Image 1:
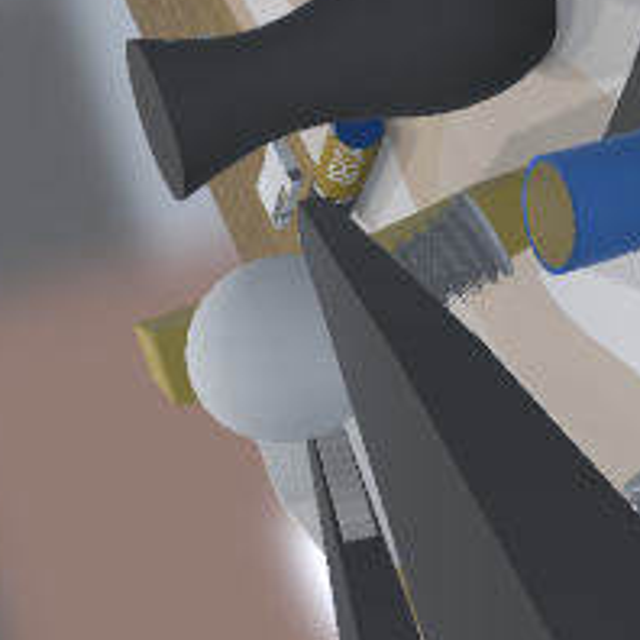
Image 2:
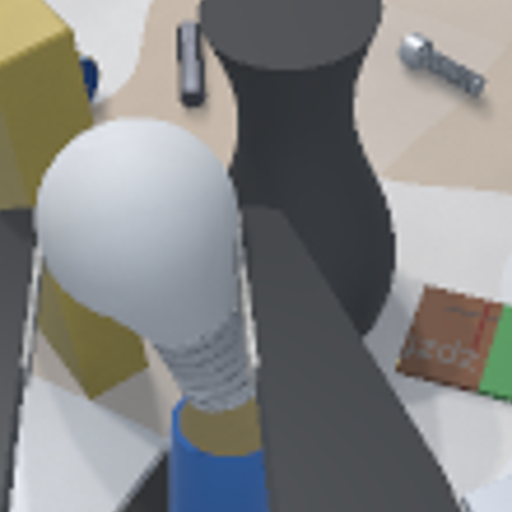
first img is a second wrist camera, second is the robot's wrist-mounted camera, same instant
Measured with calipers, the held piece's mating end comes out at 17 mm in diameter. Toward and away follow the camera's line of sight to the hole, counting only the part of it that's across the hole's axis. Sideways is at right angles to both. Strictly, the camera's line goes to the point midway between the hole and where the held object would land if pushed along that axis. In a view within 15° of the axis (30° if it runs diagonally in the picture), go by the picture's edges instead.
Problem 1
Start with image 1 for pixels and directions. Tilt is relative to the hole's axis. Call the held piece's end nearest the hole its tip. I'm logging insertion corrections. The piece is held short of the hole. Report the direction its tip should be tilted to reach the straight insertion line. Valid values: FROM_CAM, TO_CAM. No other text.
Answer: FROM_CAM
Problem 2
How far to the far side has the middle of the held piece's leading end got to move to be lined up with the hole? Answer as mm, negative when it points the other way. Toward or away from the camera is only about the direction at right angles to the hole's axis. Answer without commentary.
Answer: 0.2
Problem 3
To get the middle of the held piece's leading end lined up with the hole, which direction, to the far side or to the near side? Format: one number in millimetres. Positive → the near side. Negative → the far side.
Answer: -0.2
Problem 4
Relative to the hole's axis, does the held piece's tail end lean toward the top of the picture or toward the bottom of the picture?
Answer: down
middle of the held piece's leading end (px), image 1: [489, 231]
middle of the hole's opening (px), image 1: [548, 215]
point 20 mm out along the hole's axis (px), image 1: [433, 241]
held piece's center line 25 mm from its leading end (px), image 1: [350, 315]
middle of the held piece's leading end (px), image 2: [230, 377]
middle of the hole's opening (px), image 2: [228, 420]
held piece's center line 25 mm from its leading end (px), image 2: [168, 272]
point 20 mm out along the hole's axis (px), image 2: [234, 335]
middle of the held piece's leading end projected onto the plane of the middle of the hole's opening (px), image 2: [227, 422]
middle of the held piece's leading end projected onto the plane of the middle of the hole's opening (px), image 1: [549, 216]
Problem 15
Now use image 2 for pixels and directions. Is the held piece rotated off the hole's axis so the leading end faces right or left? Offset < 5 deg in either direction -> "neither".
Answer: right
